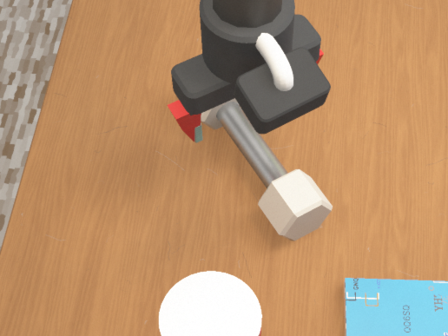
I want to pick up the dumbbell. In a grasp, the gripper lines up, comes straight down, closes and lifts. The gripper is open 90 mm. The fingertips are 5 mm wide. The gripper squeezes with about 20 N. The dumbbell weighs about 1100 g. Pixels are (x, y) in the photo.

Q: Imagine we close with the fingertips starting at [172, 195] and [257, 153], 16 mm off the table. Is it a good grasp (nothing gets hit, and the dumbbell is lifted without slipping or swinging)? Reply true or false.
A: false
